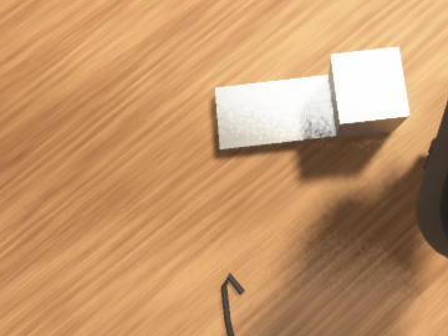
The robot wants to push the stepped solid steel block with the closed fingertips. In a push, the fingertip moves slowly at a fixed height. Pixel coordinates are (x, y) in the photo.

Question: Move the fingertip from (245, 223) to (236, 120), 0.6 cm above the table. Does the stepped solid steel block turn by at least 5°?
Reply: Yes
